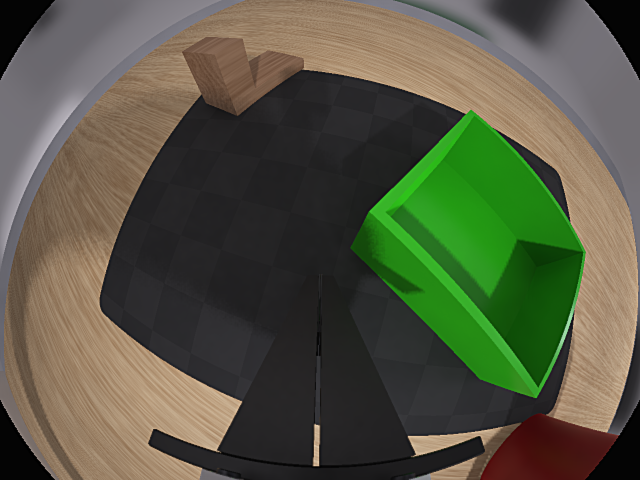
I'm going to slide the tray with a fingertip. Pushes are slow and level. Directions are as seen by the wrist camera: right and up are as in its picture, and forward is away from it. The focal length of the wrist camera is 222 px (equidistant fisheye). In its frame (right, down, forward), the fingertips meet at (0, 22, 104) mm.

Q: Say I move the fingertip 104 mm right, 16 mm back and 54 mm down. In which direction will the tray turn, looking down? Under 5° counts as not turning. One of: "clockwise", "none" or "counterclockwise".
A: counterclockwise

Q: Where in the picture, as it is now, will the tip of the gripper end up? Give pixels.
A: (493, 367)

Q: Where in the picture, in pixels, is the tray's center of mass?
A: (488, 253)

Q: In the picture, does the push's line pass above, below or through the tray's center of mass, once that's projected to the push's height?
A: Below it
